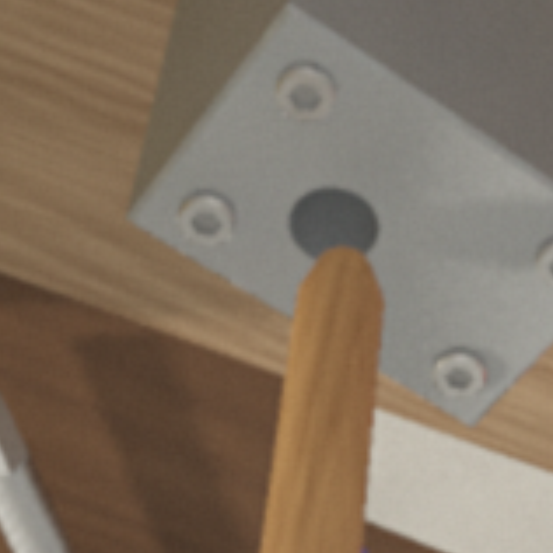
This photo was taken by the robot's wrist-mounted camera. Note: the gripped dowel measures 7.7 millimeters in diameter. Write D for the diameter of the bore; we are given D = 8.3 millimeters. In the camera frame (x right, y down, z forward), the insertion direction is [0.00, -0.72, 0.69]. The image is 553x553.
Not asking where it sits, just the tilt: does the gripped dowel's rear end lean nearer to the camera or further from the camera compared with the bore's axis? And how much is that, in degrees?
0 degrees

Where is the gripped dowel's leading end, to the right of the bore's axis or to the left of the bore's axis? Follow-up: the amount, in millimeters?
1.4 mm right

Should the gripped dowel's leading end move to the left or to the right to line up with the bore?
left

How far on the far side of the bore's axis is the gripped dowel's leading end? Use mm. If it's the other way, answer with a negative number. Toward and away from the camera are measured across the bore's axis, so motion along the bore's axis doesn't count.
0.2

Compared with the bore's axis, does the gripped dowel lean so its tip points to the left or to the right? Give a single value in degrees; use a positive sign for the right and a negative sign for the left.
0
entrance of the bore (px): [333, 226]
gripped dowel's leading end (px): [343, 271]
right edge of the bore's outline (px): [378, 232]
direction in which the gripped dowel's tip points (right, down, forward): [0.00, -0.72, 0.69]
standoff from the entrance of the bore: 6.3 mm
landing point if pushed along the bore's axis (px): [348, 230]
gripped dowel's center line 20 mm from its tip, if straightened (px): [327, 411]
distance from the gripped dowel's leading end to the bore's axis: 1.4 mm
